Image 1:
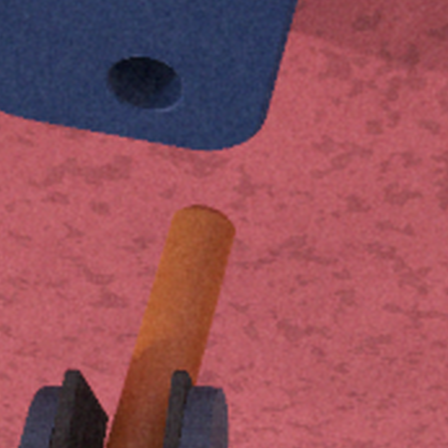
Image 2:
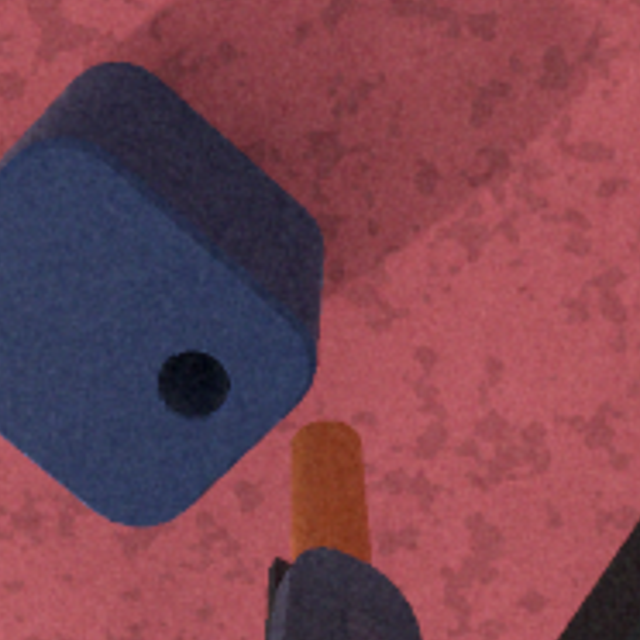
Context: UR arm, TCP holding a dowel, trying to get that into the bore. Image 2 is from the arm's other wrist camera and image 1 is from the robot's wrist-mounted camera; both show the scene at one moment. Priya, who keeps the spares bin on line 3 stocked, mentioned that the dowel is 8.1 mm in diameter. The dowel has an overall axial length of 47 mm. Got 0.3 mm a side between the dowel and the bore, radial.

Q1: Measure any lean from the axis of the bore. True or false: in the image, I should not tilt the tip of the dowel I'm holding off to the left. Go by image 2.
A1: True
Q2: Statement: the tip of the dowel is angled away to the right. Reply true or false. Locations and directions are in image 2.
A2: false
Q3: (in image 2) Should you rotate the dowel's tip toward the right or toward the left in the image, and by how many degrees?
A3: Toward the right, 5°
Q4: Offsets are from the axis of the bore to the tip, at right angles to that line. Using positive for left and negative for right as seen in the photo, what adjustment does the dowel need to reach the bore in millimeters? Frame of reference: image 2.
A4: +16.1 mm
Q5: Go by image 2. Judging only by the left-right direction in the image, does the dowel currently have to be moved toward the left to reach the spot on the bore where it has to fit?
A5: Yes
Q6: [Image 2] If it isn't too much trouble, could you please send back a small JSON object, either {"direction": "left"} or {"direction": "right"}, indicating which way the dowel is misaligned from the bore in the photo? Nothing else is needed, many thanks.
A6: {"direction": "right"}
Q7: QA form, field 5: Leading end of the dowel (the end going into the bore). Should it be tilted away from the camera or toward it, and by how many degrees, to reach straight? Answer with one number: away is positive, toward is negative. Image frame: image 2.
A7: 12°
